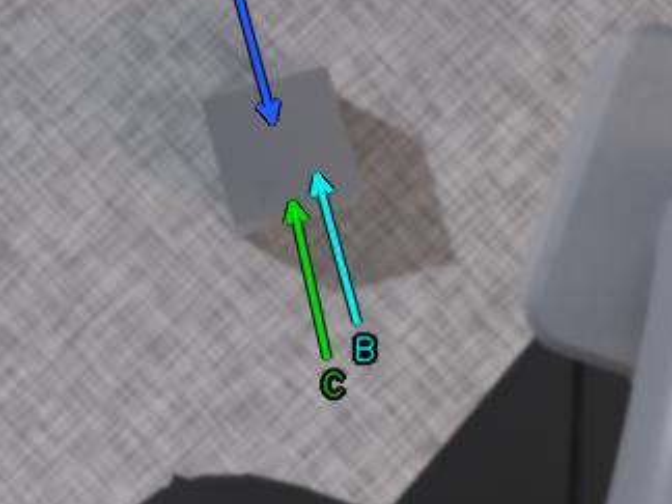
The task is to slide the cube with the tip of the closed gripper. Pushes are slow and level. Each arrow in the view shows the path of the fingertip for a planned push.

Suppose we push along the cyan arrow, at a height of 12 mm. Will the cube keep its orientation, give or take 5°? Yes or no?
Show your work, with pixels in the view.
The push goes from (356, 321) to (317, 176).
In the view, it goes mostly up.
The center of mass is at (281, 154).
The push's line passes right of the center of mass.
Pushing up, right of the center of mass, turns it counterclockwise.
Answer: No
